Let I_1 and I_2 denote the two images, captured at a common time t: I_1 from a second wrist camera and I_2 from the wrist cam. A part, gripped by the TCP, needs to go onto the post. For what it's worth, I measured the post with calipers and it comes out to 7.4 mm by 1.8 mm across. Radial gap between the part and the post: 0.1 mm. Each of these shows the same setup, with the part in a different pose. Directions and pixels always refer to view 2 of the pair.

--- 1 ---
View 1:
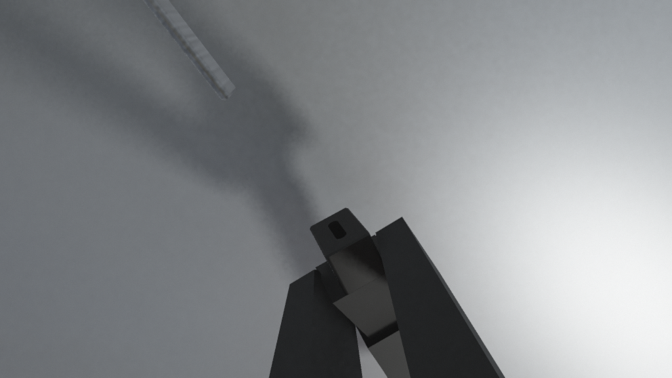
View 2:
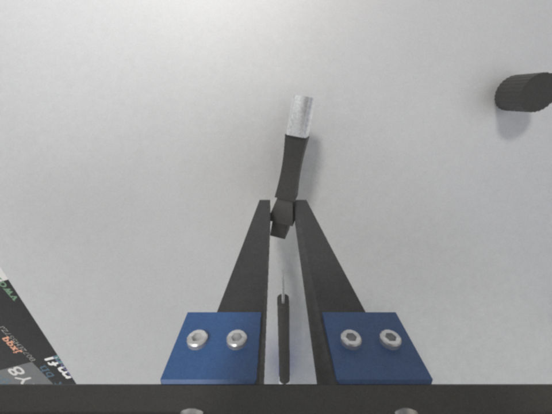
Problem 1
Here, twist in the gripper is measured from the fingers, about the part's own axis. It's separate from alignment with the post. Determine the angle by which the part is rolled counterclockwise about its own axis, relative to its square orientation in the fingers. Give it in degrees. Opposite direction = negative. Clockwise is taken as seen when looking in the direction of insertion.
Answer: -13
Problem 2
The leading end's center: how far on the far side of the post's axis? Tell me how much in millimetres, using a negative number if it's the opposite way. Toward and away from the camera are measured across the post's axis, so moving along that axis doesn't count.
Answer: -3.3
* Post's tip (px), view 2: [282, 272]

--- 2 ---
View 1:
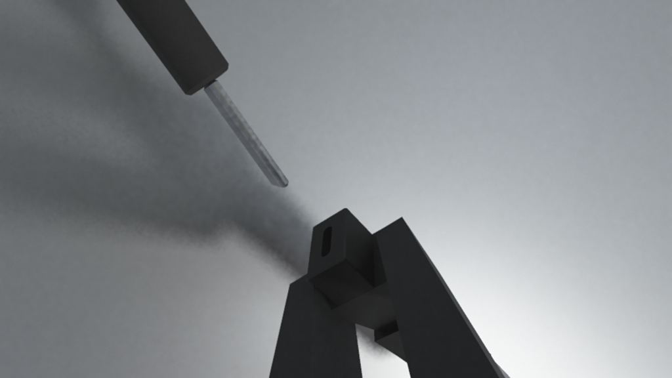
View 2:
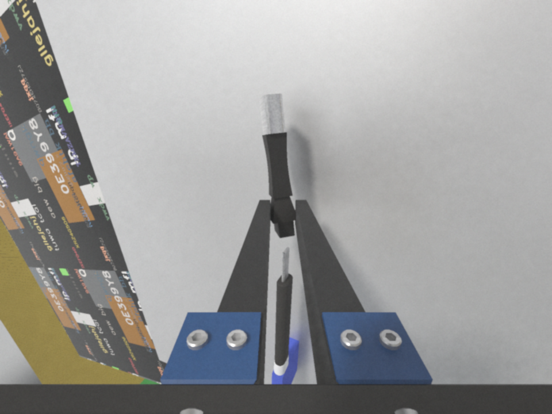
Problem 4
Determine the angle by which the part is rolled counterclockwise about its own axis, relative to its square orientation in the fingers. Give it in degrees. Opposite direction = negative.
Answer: 12
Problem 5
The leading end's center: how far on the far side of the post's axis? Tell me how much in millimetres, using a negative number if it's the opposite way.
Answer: -2.6
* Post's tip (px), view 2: [286, 249]

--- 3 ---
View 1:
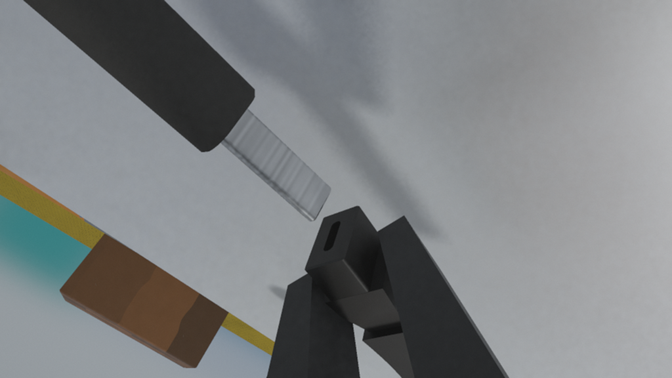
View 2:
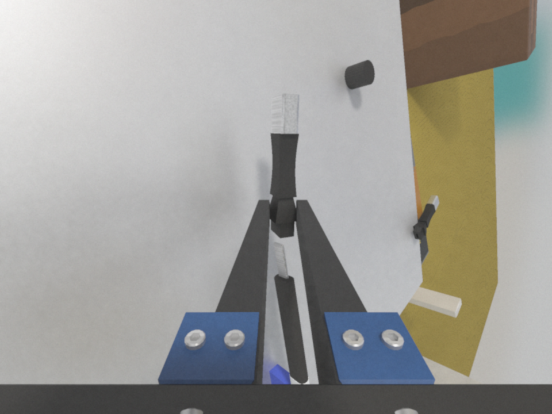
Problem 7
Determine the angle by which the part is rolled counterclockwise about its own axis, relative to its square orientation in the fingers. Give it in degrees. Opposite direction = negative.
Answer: 22
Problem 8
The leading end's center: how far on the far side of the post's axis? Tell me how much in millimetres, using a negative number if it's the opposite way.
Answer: -0.2
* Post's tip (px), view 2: [278, 243]

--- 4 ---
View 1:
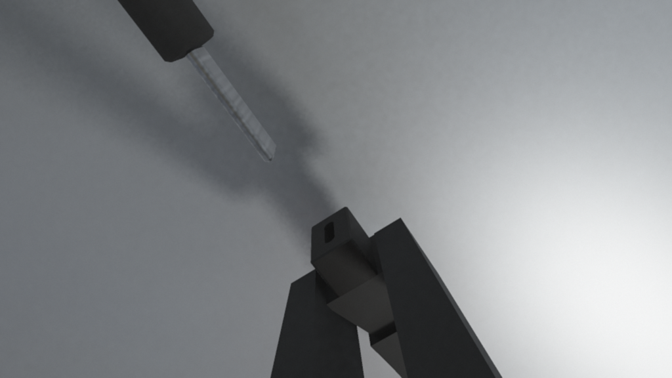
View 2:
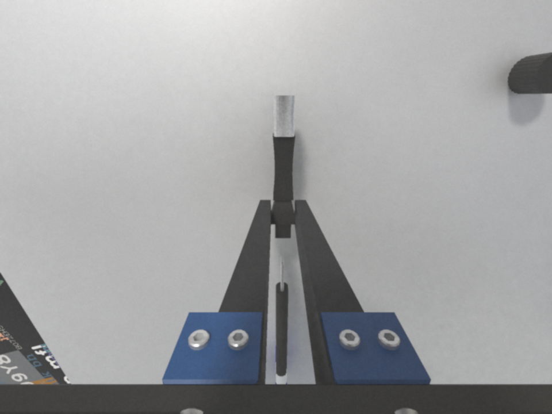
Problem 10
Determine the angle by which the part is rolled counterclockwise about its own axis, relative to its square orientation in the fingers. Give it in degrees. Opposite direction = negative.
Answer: 0
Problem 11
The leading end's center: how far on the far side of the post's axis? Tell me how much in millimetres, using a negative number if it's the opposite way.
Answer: 0.0
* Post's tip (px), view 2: [282, 258]
